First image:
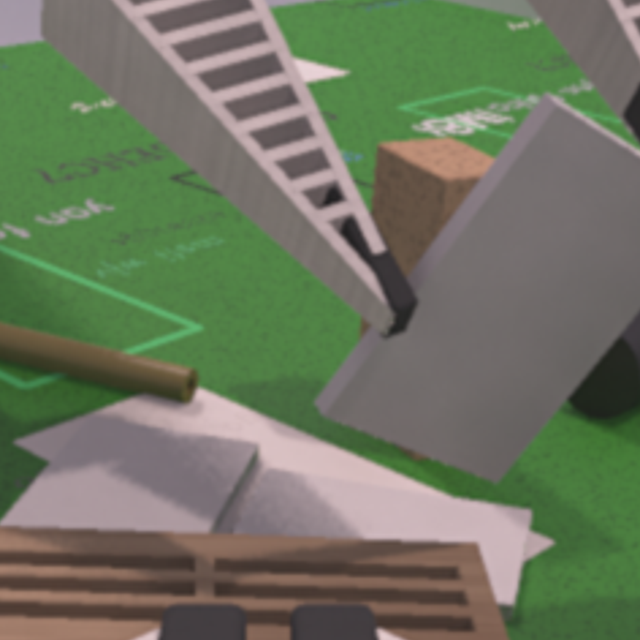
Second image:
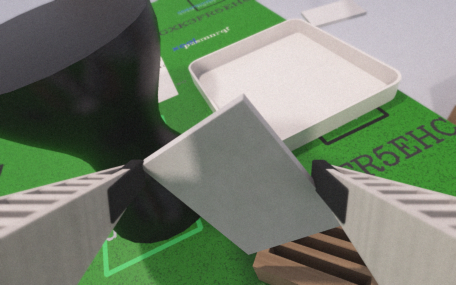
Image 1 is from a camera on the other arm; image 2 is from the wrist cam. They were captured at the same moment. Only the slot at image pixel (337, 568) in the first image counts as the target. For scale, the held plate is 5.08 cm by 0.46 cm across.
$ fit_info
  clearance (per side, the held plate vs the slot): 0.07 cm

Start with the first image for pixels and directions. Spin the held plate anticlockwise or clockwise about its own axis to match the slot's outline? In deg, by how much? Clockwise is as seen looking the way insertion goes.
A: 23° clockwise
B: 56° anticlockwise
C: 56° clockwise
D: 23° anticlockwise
A
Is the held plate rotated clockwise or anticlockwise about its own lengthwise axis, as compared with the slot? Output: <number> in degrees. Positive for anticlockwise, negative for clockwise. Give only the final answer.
23
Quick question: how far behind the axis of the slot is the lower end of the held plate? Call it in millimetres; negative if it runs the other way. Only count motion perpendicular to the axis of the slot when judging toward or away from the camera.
2
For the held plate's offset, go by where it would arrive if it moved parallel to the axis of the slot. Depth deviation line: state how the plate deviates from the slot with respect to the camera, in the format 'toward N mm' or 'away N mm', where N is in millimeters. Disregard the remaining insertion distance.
away 2 mm
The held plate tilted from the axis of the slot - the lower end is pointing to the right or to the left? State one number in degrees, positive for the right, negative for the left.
-30
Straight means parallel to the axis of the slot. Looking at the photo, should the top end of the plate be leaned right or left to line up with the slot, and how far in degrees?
Left, 30°
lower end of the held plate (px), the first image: (409, 444)
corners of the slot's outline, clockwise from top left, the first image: (214, 556), (457, 565), (461, 579), (214, 571)
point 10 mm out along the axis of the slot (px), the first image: (341, 526)
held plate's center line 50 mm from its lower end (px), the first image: (562, 249)
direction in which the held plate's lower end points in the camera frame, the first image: [-0.56, 0.74, 0.39]
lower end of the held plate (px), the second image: (292, 236)
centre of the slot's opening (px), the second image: (316, 263)
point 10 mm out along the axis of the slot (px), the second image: (317, 257)
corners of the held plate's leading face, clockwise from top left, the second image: (249, 246), (342, 215), (345, 224), (248, 255)
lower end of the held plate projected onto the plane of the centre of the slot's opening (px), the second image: (293, 256)
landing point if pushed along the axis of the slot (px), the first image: (395, 568)
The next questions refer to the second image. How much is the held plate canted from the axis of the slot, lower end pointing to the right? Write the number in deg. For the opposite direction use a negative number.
29
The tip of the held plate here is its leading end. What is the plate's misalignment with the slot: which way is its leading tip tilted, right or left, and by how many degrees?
Right, 29 degrees
